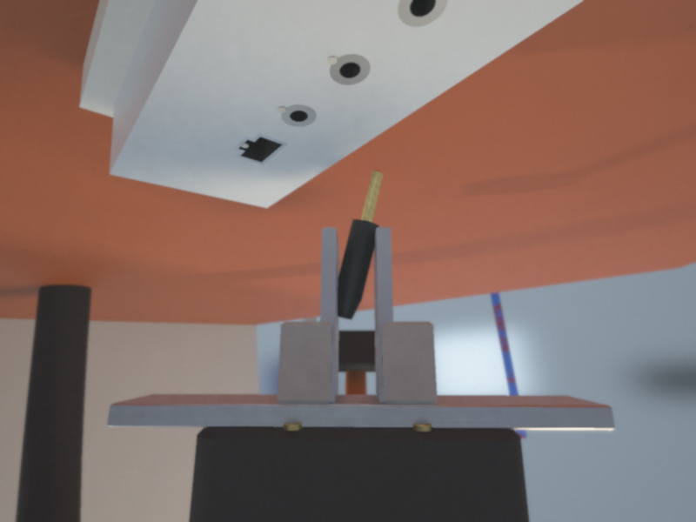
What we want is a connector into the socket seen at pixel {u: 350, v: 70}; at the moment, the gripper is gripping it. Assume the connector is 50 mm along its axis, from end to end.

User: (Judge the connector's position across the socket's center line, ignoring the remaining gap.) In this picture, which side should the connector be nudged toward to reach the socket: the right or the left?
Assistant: It should be nudged toward the left.
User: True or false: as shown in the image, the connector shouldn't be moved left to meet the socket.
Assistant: False
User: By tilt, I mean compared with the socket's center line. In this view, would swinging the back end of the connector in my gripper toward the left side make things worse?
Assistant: Yes
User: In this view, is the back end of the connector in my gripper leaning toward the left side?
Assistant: Yes
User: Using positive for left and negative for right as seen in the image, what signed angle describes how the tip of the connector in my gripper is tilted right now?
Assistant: -20°
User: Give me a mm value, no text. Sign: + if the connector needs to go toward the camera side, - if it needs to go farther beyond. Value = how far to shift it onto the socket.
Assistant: 43
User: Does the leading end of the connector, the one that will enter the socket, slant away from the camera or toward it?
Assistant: toward
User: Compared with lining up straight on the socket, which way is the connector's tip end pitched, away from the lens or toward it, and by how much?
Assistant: Toward the lens, 7°
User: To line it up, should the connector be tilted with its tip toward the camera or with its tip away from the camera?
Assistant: Tilt it 7° with its tip away from the camera.
